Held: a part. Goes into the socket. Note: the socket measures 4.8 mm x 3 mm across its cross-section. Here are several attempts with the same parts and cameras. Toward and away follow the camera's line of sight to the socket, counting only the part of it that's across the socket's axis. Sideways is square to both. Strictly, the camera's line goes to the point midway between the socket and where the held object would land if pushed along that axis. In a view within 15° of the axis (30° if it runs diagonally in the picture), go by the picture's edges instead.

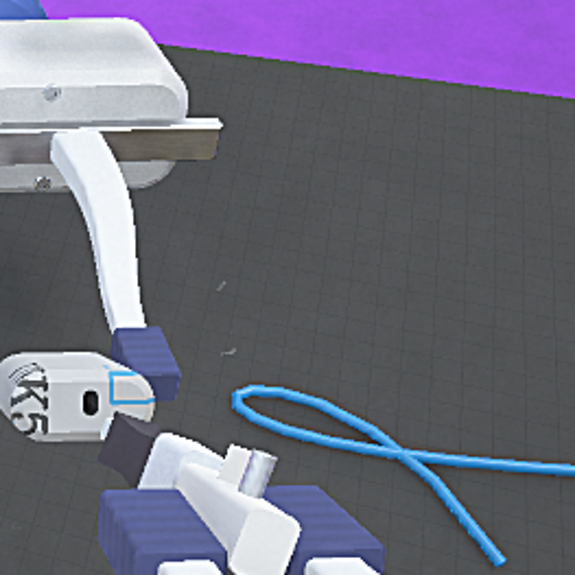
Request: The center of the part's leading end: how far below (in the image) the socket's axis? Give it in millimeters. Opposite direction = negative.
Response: 2.3

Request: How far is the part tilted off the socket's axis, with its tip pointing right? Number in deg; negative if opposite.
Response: -0.2

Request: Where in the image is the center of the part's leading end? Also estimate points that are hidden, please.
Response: (108, 429)

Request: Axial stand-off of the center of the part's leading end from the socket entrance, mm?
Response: 13.1 mm

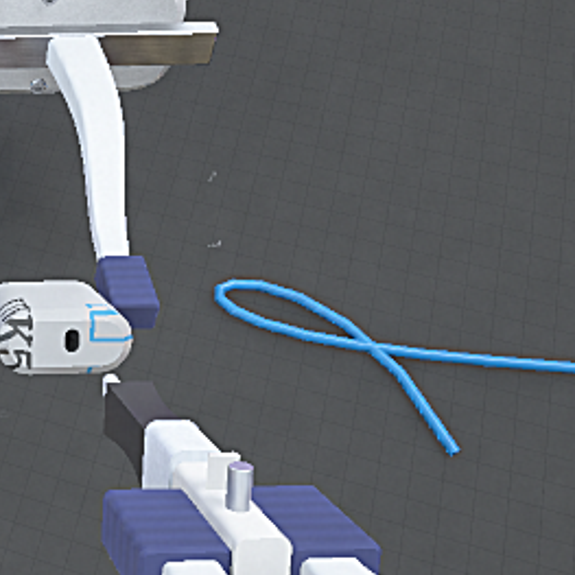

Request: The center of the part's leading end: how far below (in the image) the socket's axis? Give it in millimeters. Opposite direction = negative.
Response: 0.0

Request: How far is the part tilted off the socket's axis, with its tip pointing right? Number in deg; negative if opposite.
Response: 0.0

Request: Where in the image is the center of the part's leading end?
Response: (109, 385)

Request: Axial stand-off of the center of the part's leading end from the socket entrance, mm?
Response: 28.8 mm

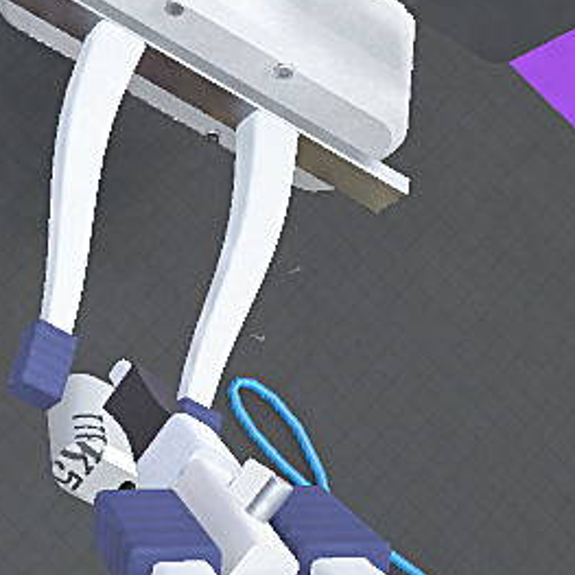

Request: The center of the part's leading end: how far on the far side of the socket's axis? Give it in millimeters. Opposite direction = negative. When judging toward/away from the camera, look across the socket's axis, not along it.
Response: -34.6

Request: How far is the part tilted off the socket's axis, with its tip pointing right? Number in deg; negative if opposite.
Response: -8.3

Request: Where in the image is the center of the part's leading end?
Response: (119, 370)

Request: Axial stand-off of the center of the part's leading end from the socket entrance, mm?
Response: 12.4 mm

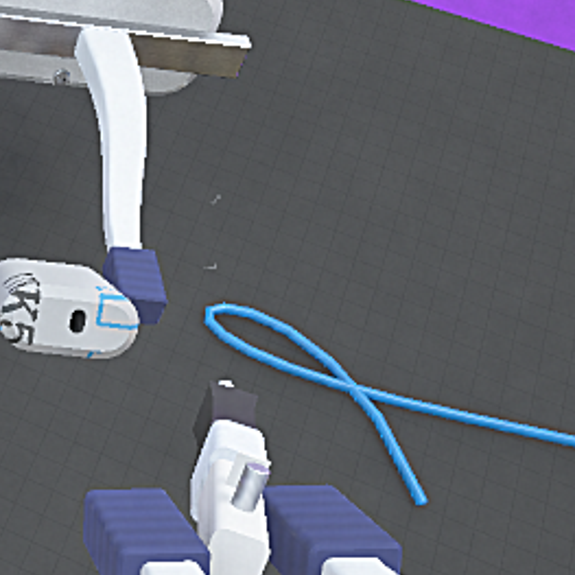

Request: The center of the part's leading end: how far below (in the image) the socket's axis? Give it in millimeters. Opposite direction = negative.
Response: 5.6

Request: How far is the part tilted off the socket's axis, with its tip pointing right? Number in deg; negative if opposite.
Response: 19.1

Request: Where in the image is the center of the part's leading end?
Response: (223, 391)

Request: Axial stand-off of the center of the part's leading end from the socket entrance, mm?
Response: 26.1 mm

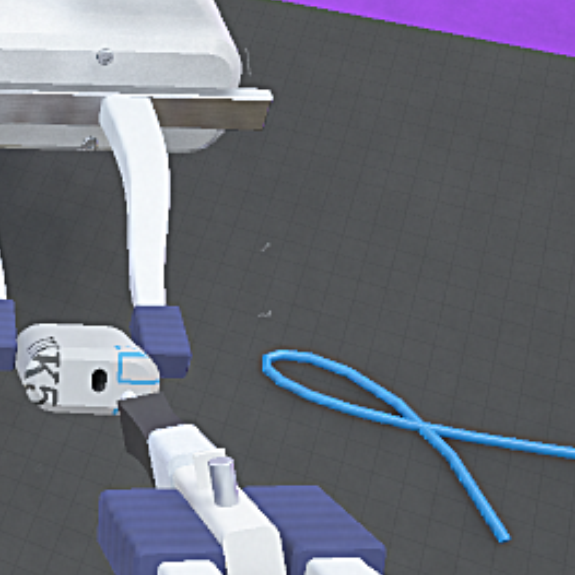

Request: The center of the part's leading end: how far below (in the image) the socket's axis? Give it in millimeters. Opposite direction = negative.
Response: -3.2

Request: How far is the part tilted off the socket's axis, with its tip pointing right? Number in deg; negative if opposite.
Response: -0.3

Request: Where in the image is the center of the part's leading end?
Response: (129, 402)

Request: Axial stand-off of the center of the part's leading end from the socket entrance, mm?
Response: 28.7 mm

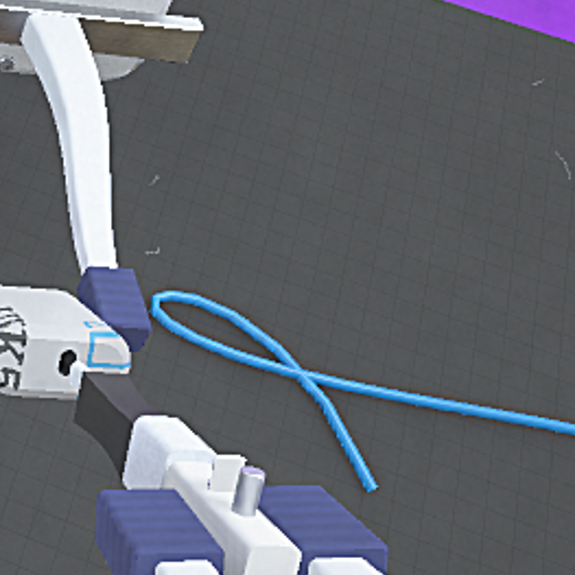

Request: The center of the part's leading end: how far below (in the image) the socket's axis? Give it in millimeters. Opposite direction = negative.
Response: 0.1

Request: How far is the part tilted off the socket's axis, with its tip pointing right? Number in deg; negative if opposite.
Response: 0.1

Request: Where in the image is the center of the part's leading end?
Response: (76, 373)

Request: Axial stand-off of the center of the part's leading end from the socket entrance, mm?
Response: 4.8 mm

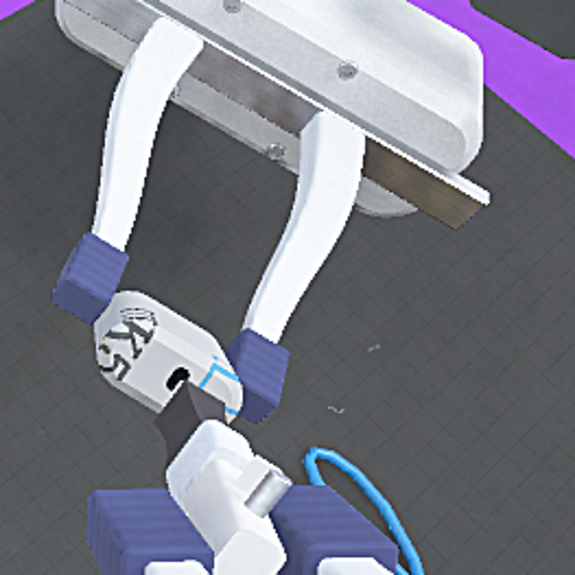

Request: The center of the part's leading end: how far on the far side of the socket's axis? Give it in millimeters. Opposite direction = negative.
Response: 0.1

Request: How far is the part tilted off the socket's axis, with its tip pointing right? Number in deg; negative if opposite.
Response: 0.0

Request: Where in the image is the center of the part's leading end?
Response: (181, 391)

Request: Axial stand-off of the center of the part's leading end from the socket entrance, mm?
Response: 6.5 mm

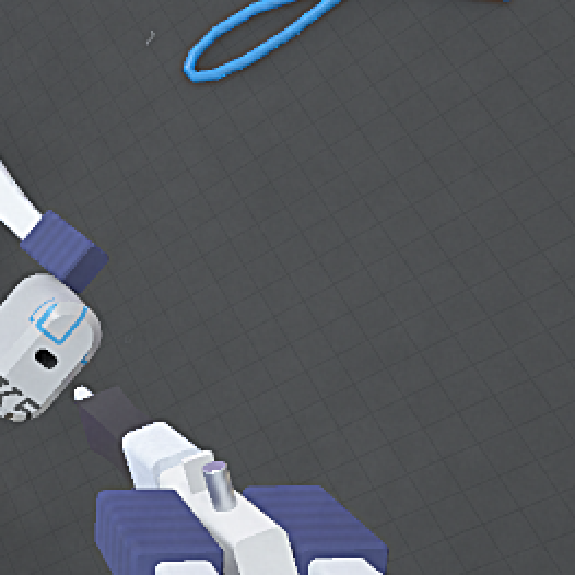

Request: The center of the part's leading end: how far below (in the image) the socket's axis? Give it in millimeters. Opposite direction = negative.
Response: 0.6

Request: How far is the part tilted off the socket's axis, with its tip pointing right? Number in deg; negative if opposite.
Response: -4.4

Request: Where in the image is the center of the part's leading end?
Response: (81, 397)

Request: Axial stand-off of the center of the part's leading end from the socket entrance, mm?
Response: 21.5 mm
